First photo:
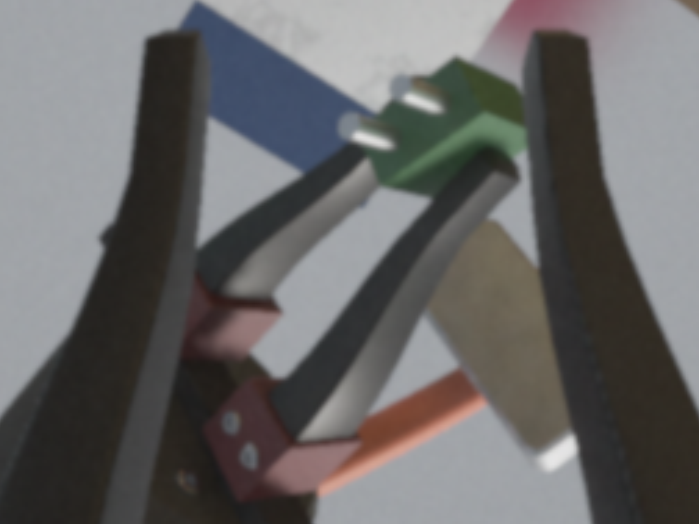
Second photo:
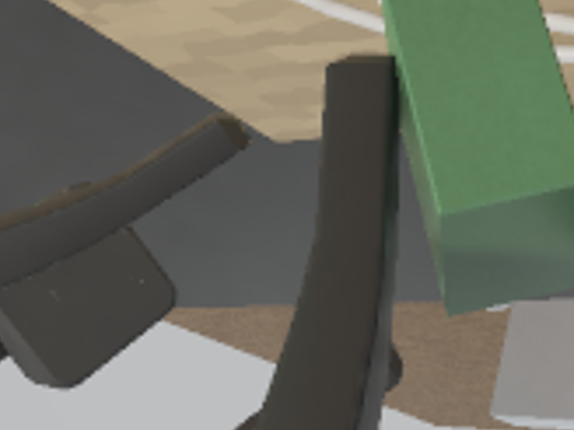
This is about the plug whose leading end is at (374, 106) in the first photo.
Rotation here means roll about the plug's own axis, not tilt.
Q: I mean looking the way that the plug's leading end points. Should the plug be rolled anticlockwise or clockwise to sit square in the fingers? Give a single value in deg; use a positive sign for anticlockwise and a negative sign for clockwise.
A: -14

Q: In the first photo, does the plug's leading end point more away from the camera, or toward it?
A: toward

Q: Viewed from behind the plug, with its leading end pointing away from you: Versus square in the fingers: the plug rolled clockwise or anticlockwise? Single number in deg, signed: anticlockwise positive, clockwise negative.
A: 14
